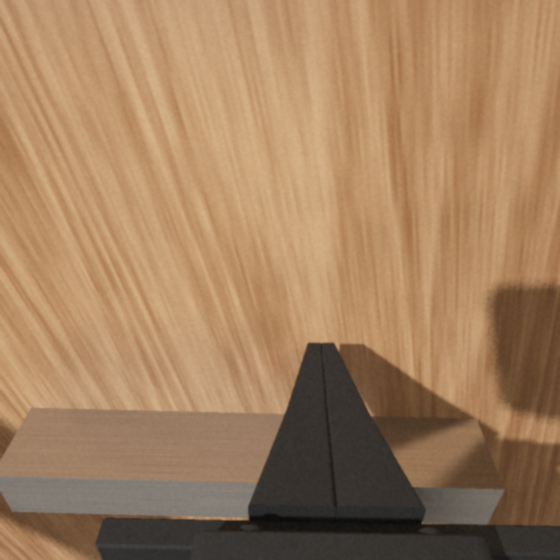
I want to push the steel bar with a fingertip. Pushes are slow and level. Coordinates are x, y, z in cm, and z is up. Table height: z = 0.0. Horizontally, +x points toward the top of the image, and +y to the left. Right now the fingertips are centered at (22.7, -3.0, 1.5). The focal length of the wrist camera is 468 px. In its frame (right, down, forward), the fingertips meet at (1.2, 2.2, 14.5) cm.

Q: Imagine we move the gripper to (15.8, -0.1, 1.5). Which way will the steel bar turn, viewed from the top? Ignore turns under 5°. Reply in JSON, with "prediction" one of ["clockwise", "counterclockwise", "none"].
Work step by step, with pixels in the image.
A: The push goes from (320, 351) to (237, 479).
In the image, it goes mostly down.
The center of mass is at (250, 463).
The push's line passes through the center of mass.
Pushing down, through the center of mass, slides it with almost no turn.
Answer: {"prediction": "none"}

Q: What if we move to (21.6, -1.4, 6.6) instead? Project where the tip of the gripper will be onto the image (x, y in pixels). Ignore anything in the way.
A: (261, 536)

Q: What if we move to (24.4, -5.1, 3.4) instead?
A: (411, 360)
